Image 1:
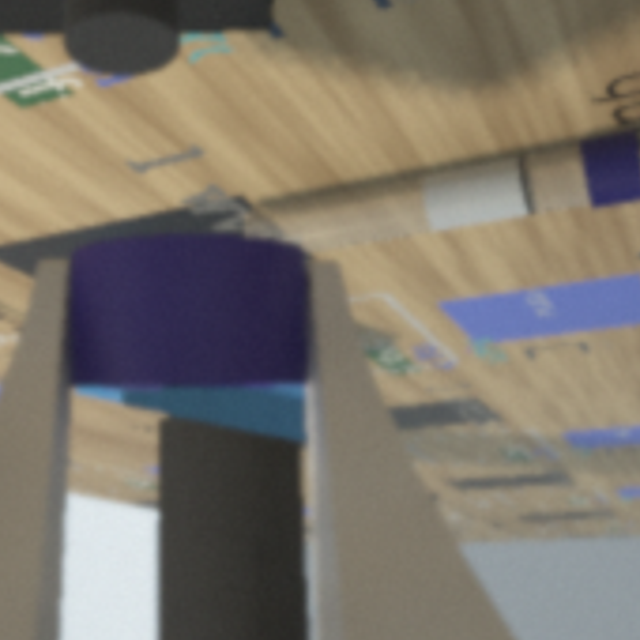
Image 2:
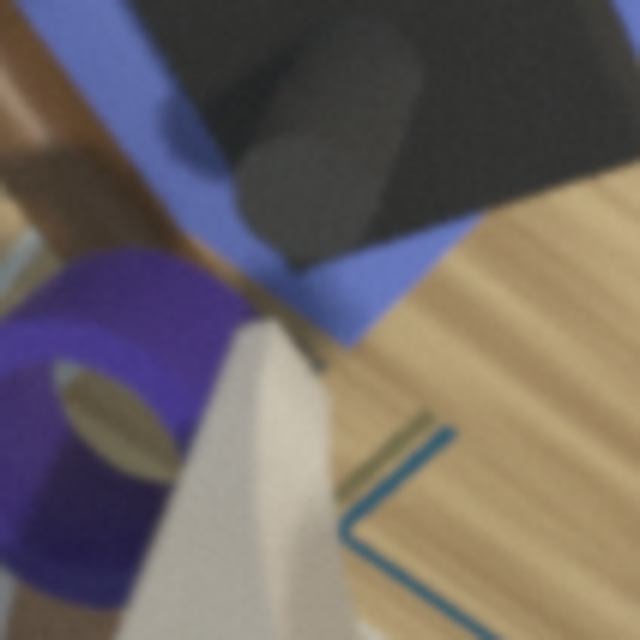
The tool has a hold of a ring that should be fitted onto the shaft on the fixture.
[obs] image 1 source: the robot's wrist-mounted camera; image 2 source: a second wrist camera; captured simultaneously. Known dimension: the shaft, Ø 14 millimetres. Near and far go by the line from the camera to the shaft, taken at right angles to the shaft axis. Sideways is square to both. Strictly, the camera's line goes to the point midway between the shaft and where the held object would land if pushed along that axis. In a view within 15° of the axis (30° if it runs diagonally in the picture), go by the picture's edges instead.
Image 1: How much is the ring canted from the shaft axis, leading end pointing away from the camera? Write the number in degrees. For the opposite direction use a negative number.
-12
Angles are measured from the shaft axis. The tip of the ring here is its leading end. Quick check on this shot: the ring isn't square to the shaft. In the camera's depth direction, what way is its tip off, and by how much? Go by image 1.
Toward the camera, 12°
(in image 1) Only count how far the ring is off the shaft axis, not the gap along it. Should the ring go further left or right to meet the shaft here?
left
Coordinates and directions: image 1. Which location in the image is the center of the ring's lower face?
(188, 252)
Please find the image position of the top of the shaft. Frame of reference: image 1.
(121, 46)
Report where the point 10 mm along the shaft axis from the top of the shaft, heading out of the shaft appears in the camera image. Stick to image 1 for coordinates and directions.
(120, 121)
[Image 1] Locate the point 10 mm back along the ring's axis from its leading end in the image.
(189, 343)
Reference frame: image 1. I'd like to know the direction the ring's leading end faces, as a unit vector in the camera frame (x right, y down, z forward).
[-0.01, -0.99, 0.14]
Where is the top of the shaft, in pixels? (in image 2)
(301, 200)
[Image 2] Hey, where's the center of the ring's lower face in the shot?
(153, 386)
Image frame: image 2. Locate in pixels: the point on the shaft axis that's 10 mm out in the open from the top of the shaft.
(276, 256)
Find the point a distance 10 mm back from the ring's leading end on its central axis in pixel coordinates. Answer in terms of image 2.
(102, 441)
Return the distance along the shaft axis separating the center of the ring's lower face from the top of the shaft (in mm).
26
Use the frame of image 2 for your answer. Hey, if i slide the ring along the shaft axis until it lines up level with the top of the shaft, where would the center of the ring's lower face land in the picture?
(234, 225)
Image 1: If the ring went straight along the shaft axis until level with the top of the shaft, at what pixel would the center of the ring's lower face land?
(187, 45)
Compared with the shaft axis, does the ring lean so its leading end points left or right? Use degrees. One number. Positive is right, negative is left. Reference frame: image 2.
+9
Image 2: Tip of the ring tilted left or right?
Right
